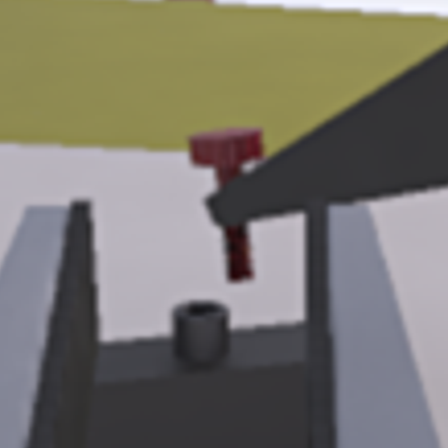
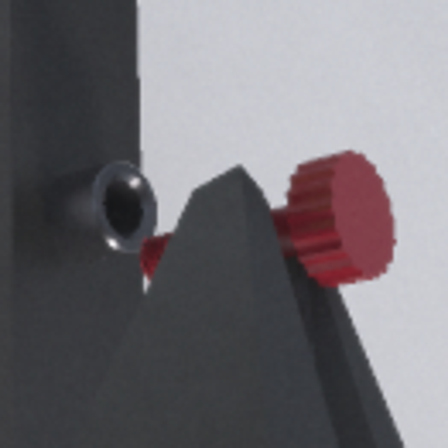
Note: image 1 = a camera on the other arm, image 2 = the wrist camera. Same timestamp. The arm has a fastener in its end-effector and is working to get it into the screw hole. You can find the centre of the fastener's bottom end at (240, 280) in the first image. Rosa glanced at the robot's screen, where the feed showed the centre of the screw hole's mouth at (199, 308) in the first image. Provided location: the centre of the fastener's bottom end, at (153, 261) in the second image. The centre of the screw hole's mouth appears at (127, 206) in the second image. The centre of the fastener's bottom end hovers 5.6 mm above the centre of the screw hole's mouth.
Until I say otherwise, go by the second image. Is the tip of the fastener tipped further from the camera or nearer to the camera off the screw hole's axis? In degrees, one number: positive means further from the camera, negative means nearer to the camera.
-8
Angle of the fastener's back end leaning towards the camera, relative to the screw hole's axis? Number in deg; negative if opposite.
-8
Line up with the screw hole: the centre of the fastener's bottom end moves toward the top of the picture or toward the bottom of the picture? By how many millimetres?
7.1 mm up
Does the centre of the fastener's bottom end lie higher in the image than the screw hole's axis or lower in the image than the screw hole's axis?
Lower
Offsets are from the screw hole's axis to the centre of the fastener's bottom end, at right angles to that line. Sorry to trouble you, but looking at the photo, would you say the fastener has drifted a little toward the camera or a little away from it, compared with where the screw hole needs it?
toward
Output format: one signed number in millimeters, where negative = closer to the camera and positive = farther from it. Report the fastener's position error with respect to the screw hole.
-3.8
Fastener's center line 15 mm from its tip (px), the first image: (232, 203)
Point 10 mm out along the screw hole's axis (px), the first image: (198, 259)
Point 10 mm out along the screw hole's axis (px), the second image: (187, 192)
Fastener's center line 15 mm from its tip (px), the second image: (258, 237)
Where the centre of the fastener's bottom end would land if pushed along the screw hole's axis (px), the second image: (119, 268)
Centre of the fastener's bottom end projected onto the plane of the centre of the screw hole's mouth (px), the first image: (241, 307)
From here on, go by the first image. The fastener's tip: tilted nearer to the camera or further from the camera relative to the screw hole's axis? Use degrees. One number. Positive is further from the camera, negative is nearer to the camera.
-7
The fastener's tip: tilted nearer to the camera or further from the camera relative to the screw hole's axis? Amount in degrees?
7° nearer
